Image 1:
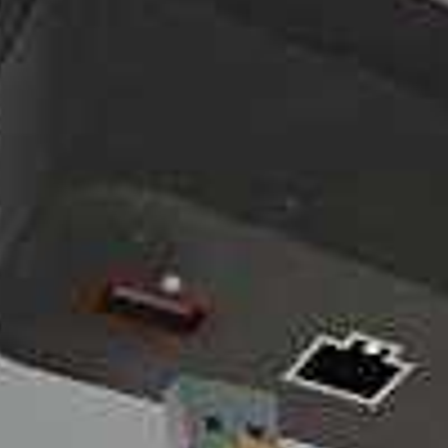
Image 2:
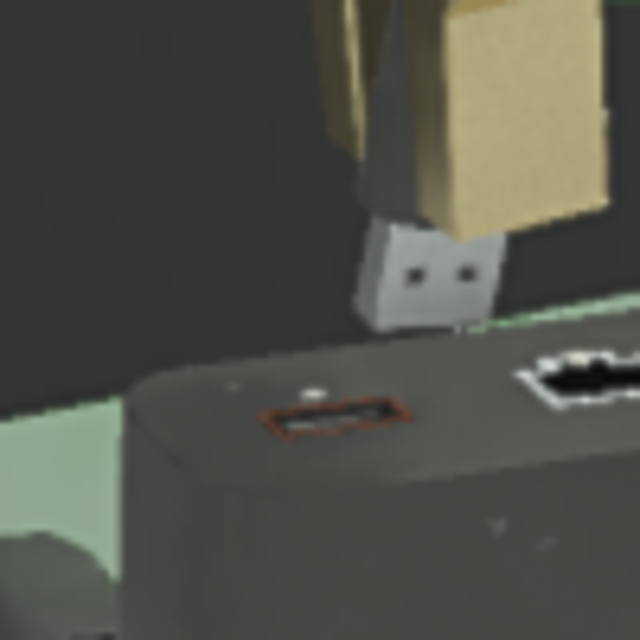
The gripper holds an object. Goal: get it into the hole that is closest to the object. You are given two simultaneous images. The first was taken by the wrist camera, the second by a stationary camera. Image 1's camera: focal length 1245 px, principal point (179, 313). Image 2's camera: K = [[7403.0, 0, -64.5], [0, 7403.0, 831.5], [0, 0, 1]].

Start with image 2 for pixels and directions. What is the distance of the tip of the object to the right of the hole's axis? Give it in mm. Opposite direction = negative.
+7.5
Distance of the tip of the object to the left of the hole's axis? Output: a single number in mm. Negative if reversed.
-7.5
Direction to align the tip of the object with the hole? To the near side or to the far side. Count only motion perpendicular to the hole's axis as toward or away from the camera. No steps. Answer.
near side
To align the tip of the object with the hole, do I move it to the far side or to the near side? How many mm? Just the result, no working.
near side, 3.3 mm
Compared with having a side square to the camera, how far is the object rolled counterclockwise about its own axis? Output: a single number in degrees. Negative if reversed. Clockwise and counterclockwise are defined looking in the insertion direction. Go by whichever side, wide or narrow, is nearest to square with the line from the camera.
+28.4
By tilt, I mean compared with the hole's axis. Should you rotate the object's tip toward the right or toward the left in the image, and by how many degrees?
Toward the right, 8.0°
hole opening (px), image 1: (150, 310)
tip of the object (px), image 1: (219, 391)
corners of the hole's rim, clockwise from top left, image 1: (110, 282), (207, 312), (187, 338), (92, 309)
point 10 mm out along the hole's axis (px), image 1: (154, 378)
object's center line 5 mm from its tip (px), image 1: (223, 431)
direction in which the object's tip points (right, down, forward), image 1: [-0.06, -0.84, 0.53]
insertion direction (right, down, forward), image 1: [-0.07, -0.74, 0.67]
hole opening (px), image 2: (336, 417)
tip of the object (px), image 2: (421, 316)
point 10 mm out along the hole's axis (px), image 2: (339, 317)
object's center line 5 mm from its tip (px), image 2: (430, 269)
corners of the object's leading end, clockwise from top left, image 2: (353, 307), (470, 301), (489, 325), (371, 331)
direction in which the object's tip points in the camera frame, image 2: [-0.14, 0.83, 0.54]
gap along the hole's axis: 9.1 mm
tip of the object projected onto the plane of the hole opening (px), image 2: (417, 406)
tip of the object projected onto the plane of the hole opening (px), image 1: (212, 330)
